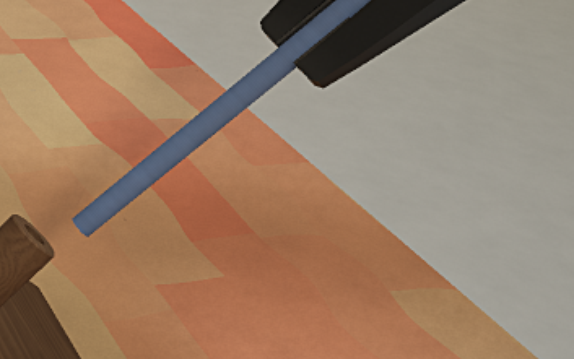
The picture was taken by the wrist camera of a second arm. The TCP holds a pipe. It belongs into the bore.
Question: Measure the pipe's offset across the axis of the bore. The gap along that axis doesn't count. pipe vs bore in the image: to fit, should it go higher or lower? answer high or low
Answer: high
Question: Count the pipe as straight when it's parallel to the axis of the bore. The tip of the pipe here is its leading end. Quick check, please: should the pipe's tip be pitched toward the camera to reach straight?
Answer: Yes
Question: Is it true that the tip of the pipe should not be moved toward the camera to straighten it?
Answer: No
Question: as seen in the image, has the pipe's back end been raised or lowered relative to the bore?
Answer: it's been lowered.
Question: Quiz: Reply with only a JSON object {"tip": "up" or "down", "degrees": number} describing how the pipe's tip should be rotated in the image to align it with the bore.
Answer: {"tip": "down", "degrees": 4}
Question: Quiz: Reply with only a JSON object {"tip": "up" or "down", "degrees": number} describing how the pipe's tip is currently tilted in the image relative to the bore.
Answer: {"tip": "up", "degrees": 4}
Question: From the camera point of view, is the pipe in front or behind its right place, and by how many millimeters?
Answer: Behind, 11 mm
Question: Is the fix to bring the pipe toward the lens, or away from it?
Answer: Toward the lens, 11 mm.
